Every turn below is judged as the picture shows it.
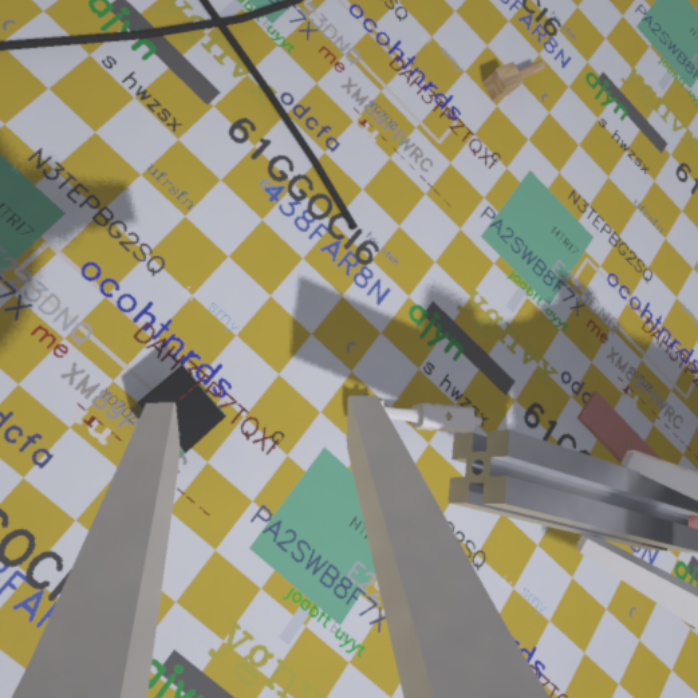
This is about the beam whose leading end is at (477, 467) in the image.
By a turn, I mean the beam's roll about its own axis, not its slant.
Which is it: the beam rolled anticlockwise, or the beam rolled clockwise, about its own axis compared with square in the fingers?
Anticlockwise
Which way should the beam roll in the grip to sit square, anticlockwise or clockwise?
Clockwise
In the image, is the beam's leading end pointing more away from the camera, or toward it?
Toward
